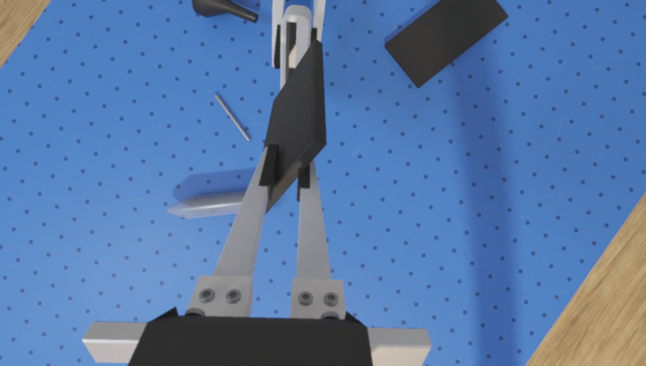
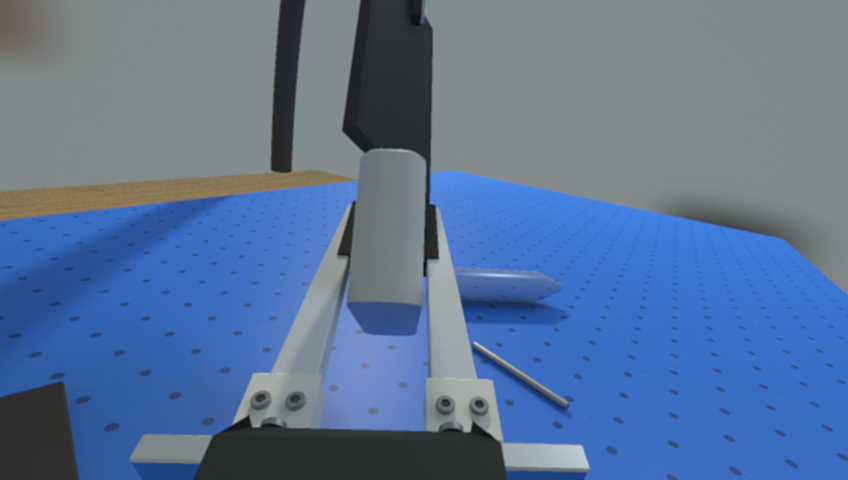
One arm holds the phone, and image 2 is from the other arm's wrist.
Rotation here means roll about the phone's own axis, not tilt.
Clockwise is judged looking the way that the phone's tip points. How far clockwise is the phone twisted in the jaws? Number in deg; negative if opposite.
+30

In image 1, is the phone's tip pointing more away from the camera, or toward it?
Away
